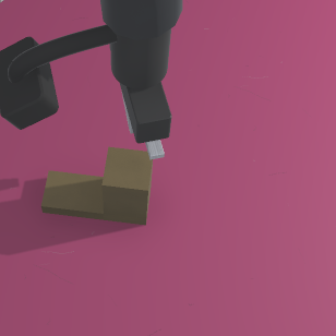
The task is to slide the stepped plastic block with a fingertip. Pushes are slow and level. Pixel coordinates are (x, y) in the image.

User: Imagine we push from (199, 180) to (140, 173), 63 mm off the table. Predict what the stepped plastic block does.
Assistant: It slides along with almost no turn.
